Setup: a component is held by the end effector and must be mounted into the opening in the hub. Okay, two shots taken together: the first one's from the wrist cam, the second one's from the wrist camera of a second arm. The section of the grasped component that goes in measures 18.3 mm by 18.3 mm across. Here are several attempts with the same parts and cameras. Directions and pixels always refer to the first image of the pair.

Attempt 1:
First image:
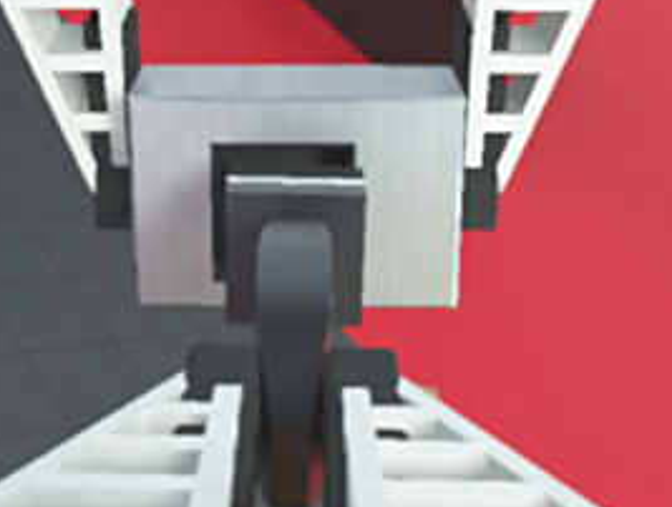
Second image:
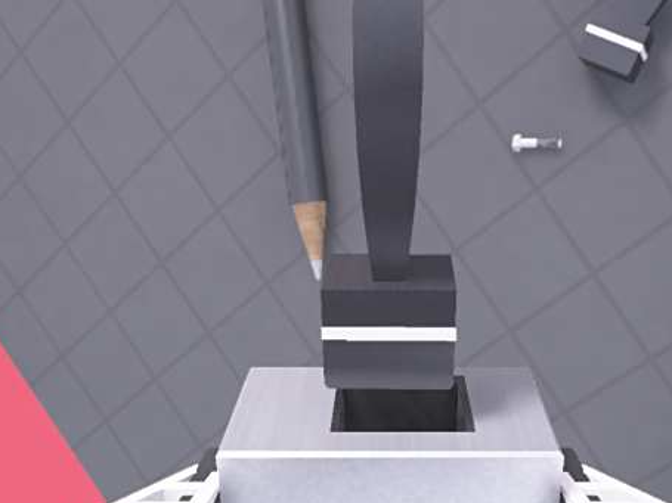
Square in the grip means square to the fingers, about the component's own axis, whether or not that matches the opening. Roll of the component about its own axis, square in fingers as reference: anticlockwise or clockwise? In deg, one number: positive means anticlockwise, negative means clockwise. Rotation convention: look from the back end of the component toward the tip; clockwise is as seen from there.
0
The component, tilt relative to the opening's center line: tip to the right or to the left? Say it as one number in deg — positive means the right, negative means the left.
0
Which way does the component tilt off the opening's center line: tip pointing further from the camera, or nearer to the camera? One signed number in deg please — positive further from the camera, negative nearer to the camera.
0
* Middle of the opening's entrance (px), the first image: (283, 213)

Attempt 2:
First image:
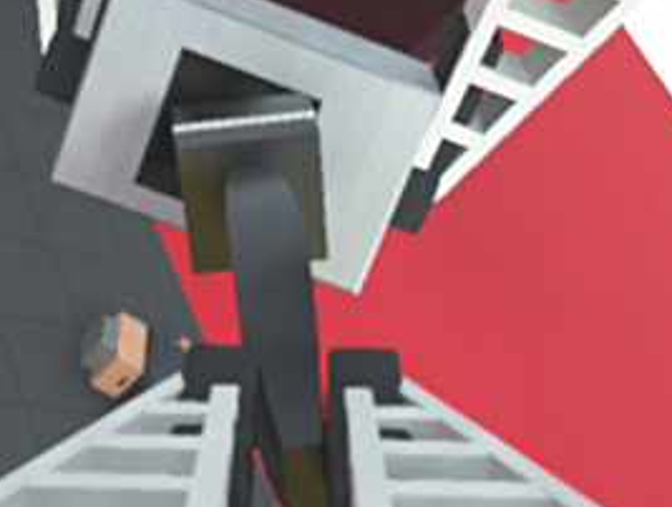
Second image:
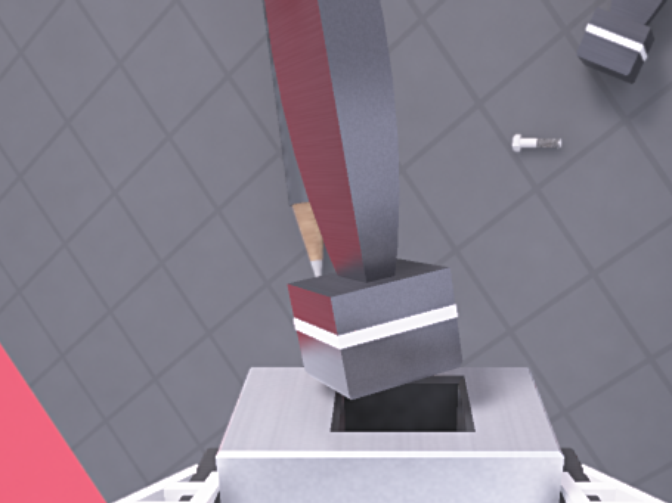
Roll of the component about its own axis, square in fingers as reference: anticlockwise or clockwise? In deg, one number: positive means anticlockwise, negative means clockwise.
5
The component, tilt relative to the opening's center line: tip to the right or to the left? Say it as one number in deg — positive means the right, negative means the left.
-6
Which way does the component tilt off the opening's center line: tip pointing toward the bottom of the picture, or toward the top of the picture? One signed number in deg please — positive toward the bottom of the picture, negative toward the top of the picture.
-9
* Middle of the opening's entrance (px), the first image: (227, 142)
